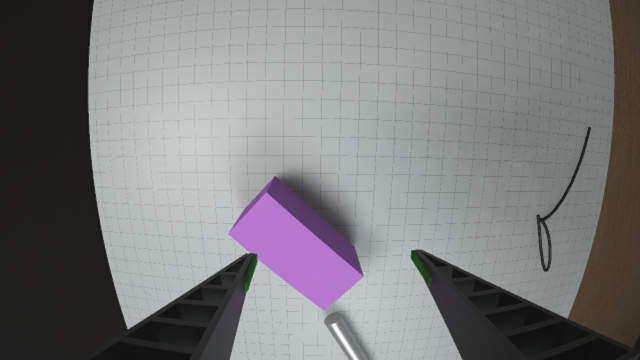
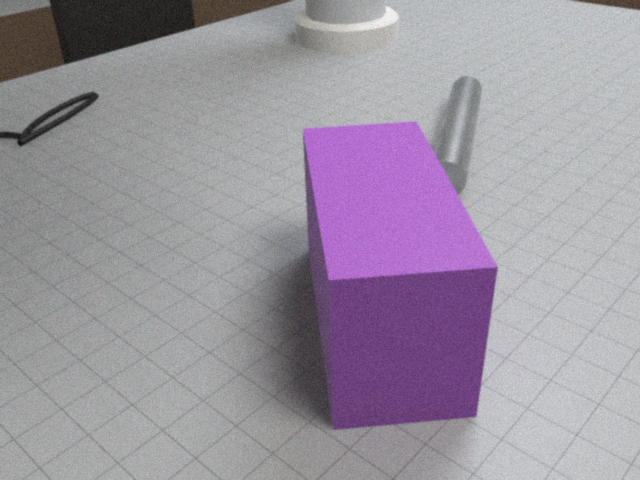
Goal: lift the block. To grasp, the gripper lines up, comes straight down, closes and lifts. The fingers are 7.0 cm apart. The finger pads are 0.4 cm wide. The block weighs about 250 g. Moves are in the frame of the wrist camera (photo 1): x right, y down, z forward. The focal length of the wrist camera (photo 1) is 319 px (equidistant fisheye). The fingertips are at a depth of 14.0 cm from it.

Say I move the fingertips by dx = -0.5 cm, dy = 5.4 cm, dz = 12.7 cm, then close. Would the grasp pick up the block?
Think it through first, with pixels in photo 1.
Open fingertips: [282, 282] and [362, 280]
Their height above the table: 3.9 cm
Way in: clear.
The fingers overlap it by 1.9 cm from their tips.
They meet a corner or a slope.
That's too steep for friction to hold.
Answer: No
